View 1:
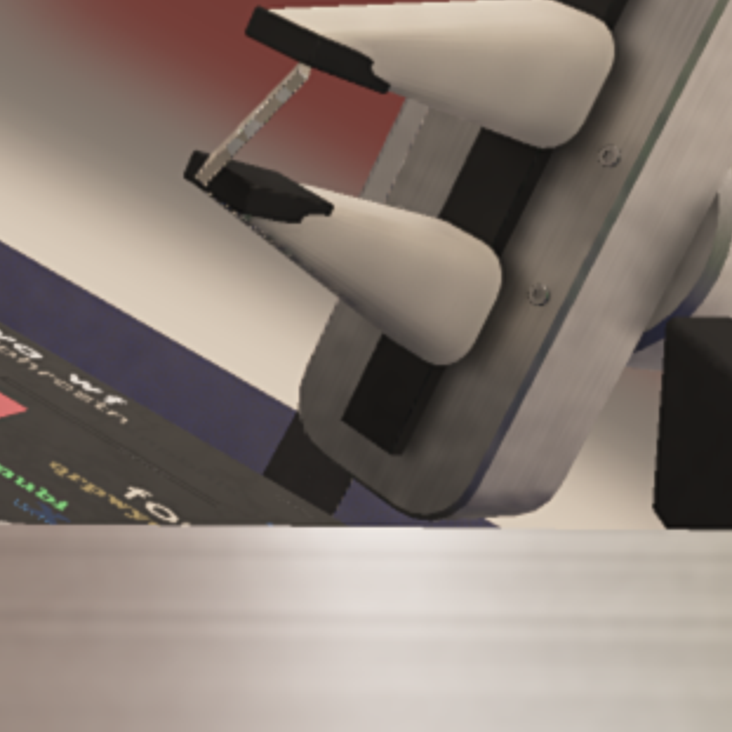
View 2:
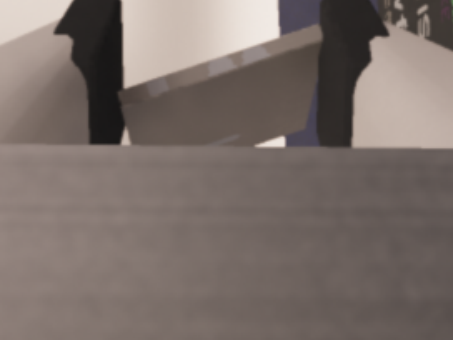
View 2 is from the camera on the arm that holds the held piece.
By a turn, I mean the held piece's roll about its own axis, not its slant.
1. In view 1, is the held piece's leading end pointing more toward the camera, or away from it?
Toward

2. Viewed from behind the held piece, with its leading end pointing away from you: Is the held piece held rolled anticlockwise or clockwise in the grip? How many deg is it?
Anticlockwise, 20°

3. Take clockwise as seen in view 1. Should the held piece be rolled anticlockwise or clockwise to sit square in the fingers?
Anticlockwise

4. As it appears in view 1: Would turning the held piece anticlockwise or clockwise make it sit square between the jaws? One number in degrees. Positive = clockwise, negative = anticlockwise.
-20

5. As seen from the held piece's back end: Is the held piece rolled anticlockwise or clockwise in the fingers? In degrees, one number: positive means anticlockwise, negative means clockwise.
20
